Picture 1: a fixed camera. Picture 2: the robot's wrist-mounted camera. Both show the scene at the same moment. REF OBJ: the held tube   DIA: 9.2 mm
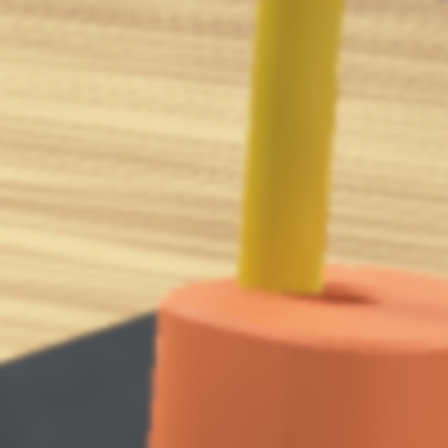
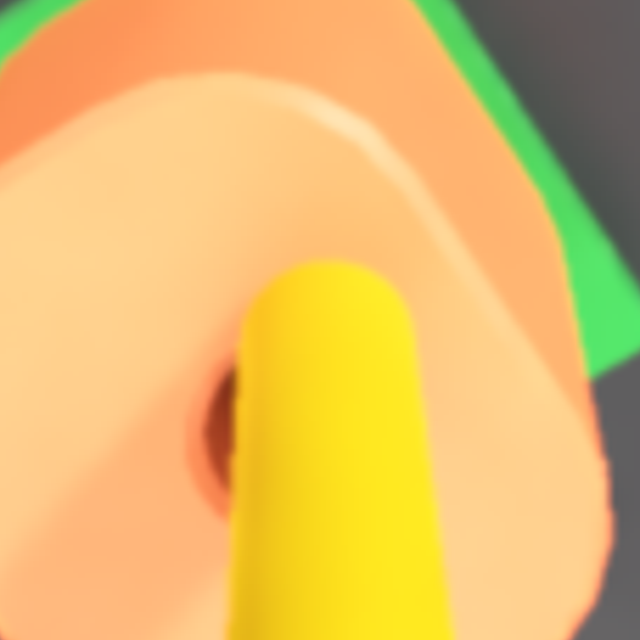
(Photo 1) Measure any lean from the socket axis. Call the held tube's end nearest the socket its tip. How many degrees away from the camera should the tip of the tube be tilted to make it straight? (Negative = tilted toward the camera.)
3°
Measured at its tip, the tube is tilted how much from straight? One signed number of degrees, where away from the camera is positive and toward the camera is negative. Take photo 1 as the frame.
-3°
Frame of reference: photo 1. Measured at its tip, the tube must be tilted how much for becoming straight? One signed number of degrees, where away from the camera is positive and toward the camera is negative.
+3°
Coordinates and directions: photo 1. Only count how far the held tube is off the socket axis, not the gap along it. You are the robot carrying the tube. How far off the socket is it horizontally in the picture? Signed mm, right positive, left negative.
-6.0 mm
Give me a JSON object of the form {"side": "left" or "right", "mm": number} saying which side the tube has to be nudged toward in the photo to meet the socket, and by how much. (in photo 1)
{"side": "right", "mm": 6.0}
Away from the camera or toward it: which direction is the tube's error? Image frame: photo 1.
Toward the camera.
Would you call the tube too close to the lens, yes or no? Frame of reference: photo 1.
Yes
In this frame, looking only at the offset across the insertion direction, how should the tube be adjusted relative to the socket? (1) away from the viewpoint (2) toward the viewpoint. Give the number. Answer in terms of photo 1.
1
